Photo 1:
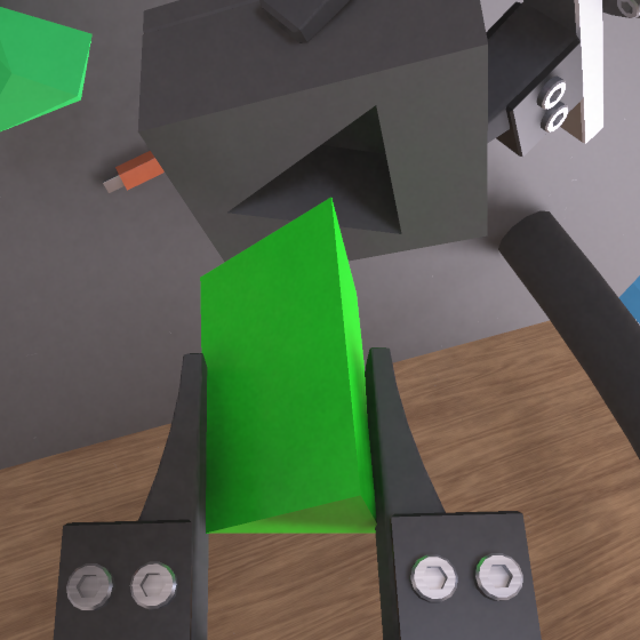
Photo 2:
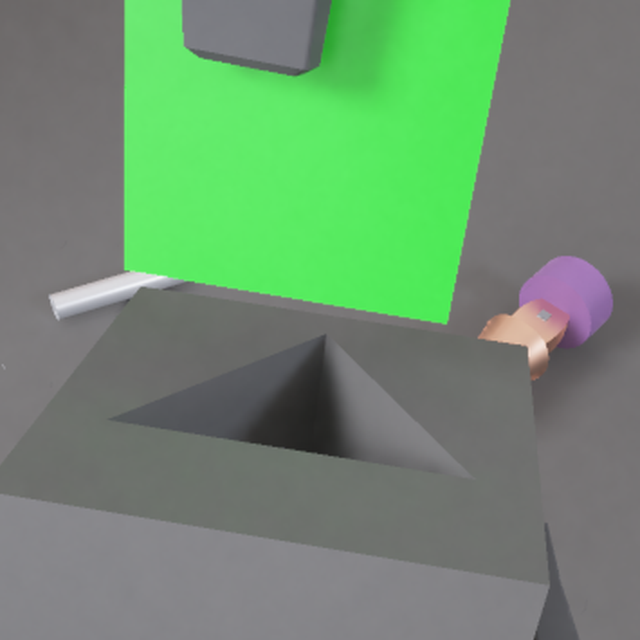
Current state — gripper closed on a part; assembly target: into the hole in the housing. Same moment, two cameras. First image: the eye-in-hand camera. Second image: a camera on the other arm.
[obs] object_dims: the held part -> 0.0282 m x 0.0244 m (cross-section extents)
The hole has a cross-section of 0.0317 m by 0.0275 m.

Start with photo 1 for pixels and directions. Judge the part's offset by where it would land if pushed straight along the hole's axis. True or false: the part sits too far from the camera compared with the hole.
True
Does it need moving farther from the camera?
No.
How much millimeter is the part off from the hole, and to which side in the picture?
7 mm to the left
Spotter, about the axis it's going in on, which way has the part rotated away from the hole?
Clockwise
